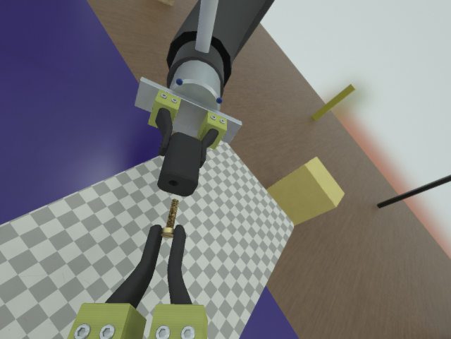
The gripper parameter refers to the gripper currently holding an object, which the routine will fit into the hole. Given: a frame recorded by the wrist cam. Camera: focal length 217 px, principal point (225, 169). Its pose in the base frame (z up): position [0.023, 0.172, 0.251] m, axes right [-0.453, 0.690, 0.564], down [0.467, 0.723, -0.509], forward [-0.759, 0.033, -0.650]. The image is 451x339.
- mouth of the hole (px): (173, 183)
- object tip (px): (175, 200)
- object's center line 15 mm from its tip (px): (169, 226)
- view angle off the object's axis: 61°
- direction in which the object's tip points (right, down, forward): [0.05, -0.78, 0.62]
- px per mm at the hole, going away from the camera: 1.1
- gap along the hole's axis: 9.1 mm
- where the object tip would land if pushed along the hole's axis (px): (177, 187)
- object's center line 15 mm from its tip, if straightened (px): (171, 224)

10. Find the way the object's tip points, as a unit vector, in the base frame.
[-0.86, -0.51, 0.02]

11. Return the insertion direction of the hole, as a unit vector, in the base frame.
[-0.86, -0.50, -0.11]

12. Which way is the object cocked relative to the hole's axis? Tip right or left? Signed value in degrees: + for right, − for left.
1

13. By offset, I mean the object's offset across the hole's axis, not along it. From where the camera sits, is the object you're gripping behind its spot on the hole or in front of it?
Behind

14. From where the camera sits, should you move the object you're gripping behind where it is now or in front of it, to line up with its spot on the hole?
In front

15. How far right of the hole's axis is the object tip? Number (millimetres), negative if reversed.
3.0

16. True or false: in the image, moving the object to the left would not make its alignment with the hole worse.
True
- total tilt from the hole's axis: 8°
